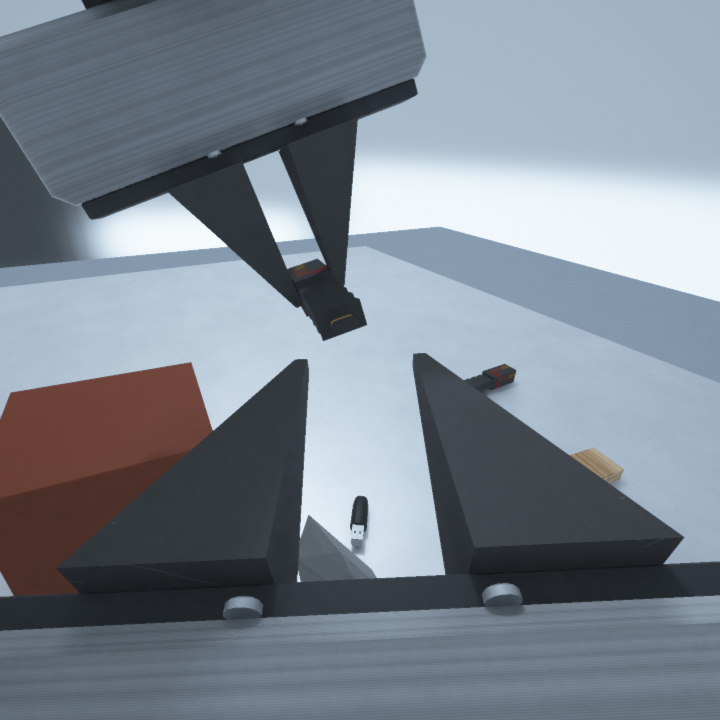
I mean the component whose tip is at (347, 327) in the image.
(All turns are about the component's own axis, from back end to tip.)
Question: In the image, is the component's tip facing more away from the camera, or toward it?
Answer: toward

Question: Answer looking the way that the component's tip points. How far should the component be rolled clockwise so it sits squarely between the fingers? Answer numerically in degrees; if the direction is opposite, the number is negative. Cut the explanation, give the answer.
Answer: 4
